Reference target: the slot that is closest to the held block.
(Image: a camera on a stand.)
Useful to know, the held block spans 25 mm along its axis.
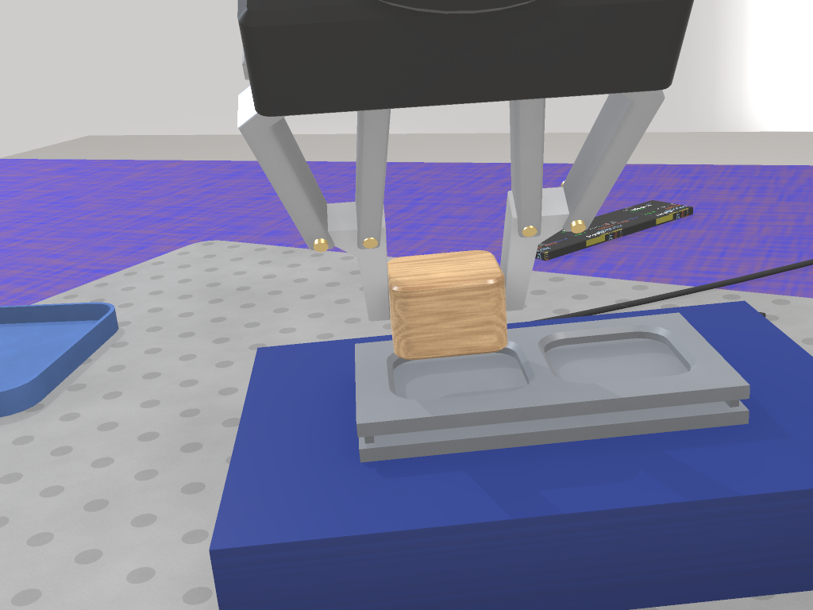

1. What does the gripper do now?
Shift the held block 3 mm to the right. Then slide it straight in.

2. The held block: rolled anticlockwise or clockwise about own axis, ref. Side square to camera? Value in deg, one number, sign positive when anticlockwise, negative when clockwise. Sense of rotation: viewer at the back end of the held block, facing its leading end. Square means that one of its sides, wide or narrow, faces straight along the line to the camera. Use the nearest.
4

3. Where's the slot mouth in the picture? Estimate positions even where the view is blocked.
(458, 367)

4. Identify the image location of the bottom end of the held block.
(447, 337)

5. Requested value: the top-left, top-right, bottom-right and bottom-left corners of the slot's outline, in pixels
(390, 350), (512, 338), (534, 386), (396, 400)

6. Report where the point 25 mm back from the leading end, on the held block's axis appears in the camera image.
(443, 268)

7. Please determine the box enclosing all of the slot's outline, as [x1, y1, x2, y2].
[390, 338, 534, 400]

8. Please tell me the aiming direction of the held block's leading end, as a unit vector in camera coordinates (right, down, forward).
[0.08, 0.94, 0.32]

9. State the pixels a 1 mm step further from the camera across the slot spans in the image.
1.1

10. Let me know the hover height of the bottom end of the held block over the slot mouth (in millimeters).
13 mm

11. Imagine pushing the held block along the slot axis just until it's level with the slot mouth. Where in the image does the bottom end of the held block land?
(450, 370)
